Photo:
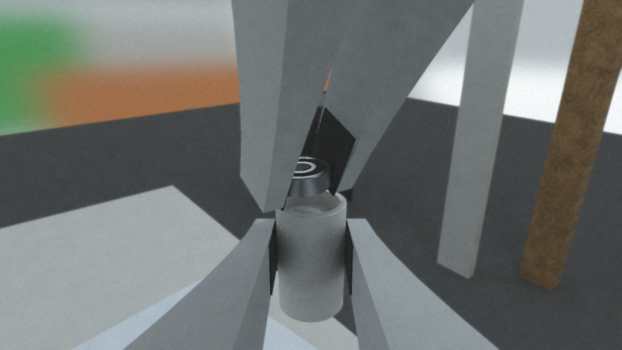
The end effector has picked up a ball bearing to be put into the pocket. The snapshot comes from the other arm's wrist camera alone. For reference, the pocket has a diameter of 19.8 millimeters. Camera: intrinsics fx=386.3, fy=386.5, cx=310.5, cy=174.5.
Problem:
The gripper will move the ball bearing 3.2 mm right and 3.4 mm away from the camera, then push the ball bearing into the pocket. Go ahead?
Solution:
Not yet. Swing the ball bearing's tail end 2° right, pivoting on its leading end. Then make that move, and slide it straight in.
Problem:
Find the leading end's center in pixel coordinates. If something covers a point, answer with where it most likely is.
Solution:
[301, 184]
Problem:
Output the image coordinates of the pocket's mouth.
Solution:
[310, 200]
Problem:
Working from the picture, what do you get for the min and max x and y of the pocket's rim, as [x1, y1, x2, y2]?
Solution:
[282, 189, 339, 213]
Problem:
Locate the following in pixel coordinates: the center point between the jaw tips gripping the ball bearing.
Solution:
[296, 186]
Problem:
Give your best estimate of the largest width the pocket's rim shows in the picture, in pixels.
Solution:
58
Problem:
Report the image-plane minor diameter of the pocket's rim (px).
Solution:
24
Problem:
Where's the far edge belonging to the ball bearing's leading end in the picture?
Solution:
[301, 173]
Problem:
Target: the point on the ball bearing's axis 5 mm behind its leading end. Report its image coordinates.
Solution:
[300, 170]
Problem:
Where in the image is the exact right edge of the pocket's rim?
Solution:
[339, 200]
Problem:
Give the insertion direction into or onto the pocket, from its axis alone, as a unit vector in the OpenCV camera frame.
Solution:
[0.00, 0.93, 0.36]
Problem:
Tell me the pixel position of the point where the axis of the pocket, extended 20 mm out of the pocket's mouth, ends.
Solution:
[310, 144]
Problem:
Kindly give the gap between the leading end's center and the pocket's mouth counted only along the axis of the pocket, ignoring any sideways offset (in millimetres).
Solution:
7.4
